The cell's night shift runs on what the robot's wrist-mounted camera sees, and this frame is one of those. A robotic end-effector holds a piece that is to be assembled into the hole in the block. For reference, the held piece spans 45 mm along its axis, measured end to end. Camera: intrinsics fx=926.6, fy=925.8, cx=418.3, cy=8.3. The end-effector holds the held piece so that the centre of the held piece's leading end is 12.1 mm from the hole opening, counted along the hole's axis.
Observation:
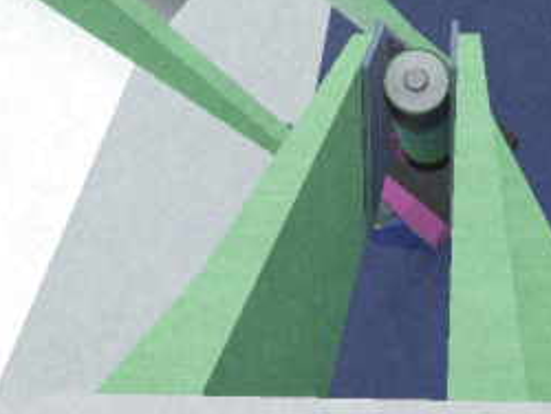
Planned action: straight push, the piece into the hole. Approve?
Yes. It's lined up and straight, so push it straight in.
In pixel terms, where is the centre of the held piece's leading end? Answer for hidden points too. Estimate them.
x=427, y=136
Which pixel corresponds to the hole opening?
x=429, y=146
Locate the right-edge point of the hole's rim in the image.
x=455, y=145
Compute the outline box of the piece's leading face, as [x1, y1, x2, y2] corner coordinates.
[401, 111, 453, 162]
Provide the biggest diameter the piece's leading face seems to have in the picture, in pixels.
52 px
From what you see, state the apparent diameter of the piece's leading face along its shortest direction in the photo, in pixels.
51 px
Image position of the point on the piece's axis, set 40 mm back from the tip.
x=417, y=87
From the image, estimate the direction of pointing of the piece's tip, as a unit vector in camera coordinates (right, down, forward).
[0.05, 0.32, 0.95]
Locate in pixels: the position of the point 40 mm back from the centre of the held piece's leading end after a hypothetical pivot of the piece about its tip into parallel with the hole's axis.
x=417, y=86
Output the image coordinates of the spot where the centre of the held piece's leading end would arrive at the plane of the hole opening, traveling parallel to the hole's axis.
x=429, y=147
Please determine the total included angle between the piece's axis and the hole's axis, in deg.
0°
